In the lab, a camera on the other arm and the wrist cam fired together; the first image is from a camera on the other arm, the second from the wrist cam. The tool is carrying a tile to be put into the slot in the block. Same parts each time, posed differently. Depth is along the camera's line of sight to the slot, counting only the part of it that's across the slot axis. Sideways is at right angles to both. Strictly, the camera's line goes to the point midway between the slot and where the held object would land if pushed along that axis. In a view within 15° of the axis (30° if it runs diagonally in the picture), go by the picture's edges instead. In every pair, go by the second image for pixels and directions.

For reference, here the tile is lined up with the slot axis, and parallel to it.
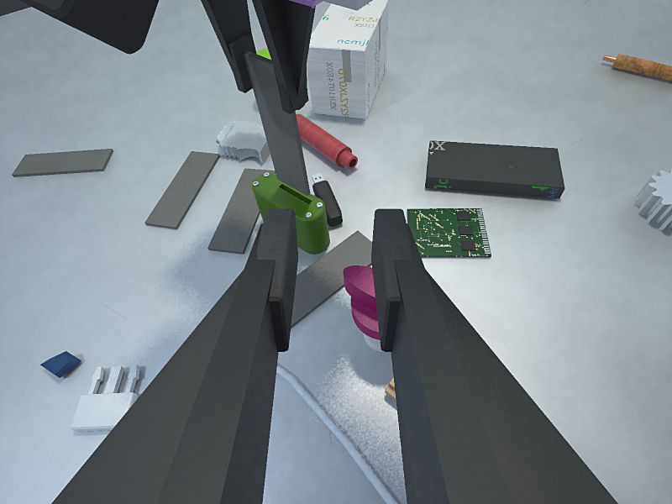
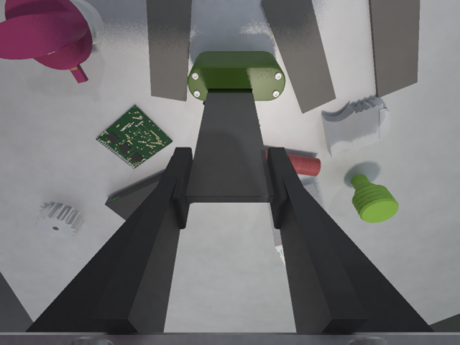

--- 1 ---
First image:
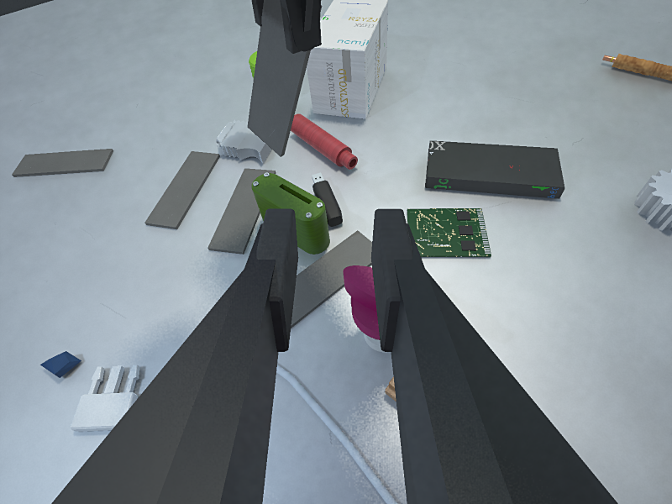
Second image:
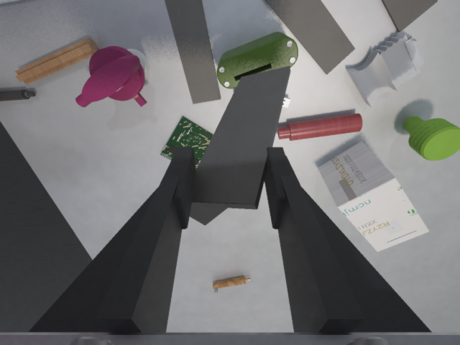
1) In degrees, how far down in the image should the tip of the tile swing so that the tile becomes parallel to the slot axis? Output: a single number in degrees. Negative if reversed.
15
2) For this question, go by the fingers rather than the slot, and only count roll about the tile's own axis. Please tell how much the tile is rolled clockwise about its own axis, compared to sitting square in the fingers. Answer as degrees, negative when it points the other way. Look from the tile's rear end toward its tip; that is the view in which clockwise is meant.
-22
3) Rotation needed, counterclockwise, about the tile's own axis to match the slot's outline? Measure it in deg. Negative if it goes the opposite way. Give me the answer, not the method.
1
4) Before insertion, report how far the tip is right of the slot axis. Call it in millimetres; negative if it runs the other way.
4
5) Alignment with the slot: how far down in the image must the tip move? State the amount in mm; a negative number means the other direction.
10
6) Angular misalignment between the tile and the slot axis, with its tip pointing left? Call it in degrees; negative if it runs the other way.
-15

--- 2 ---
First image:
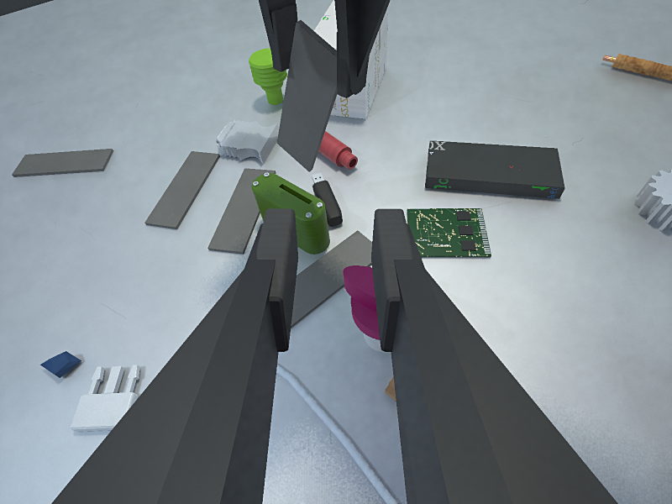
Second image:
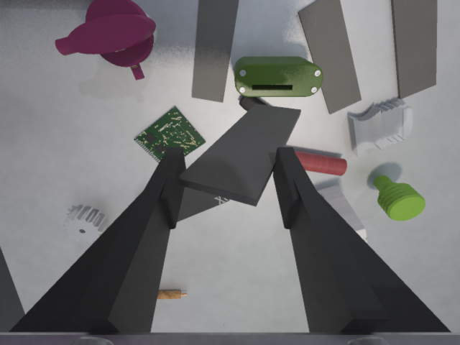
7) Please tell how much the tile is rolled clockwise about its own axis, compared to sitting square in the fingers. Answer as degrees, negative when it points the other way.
0
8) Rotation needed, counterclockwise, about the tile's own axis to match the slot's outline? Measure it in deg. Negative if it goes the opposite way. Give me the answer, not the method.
0
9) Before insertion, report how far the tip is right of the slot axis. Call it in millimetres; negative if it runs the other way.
-4
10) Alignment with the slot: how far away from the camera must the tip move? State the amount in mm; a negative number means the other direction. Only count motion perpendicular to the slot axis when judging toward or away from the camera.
-4
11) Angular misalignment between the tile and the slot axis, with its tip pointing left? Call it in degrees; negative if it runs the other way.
-19

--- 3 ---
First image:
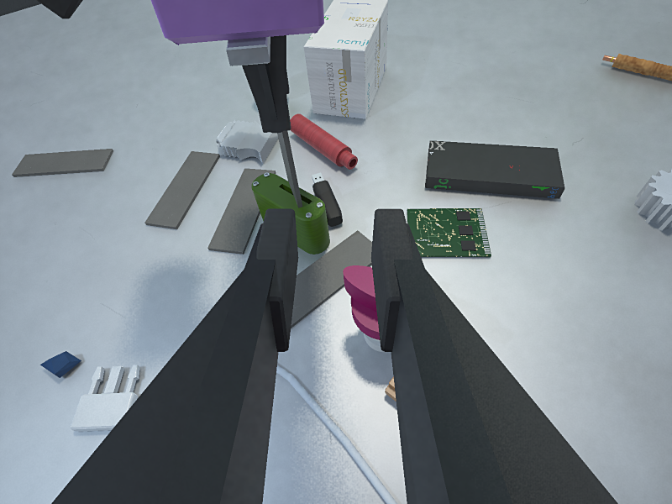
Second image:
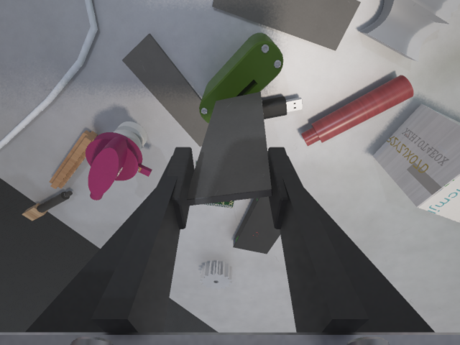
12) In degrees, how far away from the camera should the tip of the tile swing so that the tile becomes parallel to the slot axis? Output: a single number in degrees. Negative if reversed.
1
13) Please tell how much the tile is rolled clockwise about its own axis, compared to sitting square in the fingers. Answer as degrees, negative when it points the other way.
-13
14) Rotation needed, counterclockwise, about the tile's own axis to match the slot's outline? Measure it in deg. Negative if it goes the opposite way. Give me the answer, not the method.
32
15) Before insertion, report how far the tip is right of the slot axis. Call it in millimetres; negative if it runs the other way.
0
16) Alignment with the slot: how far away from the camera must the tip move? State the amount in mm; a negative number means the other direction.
0
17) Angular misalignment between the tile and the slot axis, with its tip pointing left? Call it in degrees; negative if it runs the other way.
-3
